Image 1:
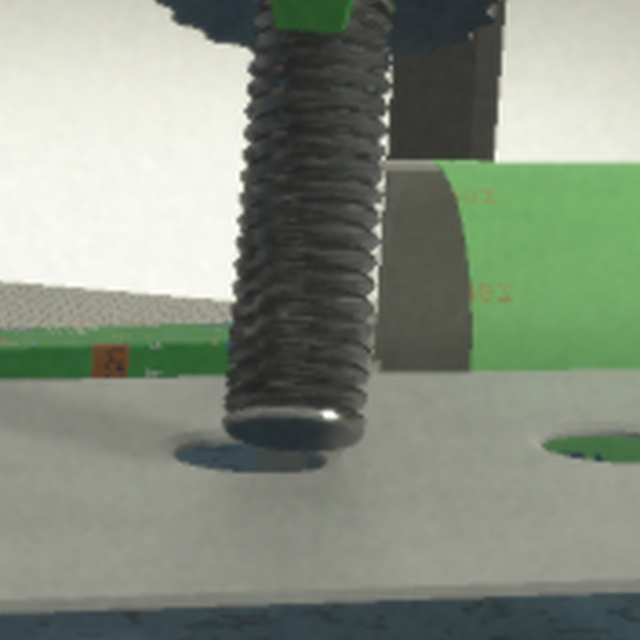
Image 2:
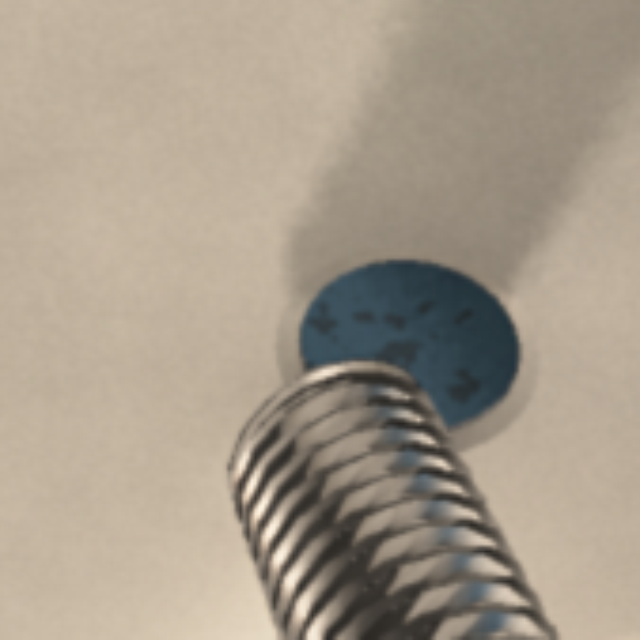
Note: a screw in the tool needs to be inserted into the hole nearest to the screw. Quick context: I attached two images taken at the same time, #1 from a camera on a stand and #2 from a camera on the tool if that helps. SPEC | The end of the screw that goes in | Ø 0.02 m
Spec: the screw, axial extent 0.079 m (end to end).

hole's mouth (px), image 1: x=250, y=450
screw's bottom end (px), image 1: x=293, y=434
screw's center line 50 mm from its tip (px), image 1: x=318, y=84
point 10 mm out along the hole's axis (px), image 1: x=254, y=379
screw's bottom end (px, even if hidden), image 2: x=331, y=444
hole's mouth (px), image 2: x=408, y=356
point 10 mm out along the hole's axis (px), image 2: x=389, y=435
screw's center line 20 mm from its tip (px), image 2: x=397, y=598
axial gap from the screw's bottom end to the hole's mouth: 4.4 mm
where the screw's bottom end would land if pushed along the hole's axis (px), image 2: x=341, y=409
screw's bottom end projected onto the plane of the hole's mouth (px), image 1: x=291, y=466

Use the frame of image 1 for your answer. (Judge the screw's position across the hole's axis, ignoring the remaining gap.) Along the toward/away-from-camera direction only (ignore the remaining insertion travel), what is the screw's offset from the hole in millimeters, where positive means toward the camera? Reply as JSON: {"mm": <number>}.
{"mm": 7.6}

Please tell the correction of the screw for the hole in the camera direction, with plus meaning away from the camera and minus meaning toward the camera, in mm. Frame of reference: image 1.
+7.6 mm

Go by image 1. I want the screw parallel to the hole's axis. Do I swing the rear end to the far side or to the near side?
near side
